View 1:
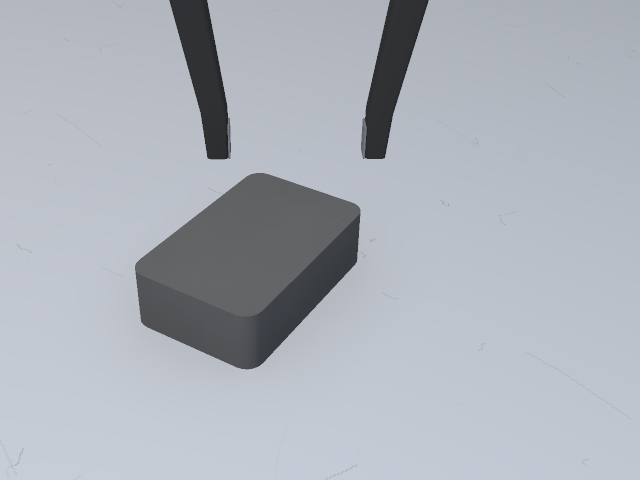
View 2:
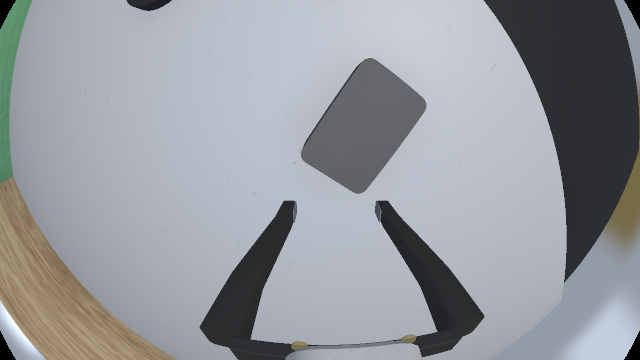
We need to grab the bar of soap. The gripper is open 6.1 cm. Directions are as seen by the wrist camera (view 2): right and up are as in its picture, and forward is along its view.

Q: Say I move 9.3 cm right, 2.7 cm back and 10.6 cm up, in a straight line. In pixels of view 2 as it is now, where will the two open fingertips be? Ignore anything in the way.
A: (418, 67) and (479, 80)

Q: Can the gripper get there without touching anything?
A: No

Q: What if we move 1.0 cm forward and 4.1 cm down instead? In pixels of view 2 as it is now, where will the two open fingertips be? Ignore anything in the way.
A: (298, 252) and (370, 251)

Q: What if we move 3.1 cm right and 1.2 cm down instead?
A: (336, 222) and (410, 220)

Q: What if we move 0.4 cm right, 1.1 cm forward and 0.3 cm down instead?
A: (303, 208) and (377, 208)

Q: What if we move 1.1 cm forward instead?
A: (298, 204) and (372, 204)
